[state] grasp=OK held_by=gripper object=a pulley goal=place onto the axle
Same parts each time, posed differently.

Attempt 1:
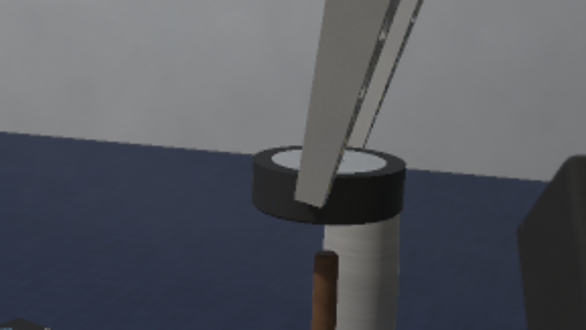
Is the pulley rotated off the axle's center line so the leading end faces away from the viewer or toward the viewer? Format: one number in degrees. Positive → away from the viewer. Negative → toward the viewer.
0
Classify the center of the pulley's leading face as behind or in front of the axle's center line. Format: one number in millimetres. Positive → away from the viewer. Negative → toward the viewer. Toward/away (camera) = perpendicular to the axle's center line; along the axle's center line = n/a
2.8
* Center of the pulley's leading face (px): (326, 205)

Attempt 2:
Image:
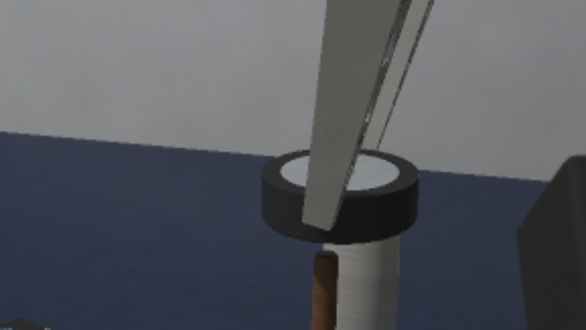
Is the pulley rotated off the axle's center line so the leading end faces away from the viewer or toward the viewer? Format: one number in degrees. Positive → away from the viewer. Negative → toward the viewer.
6
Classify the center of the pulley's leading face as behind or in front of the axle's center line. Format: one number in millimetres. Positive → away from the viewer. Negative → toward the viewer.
-3.2
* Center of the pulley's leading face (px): (338, 216)
